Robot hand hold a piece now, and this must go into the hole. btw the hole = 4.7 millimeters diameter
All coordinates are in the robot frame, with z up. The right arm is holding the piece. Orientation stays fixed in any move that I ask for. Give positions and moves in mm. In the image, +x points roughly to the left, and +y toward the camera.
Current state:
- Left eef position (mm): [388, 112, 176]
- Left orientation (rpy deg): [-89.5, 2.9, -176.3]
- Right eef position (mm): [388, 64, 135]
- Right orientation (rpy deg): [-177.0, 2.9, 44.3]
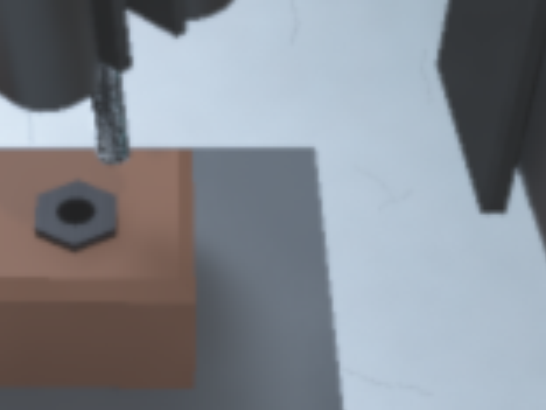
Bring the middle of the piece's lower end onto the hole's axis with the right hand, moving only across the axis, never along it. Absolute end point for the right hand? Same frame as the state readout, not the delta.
[393, 66, 135]
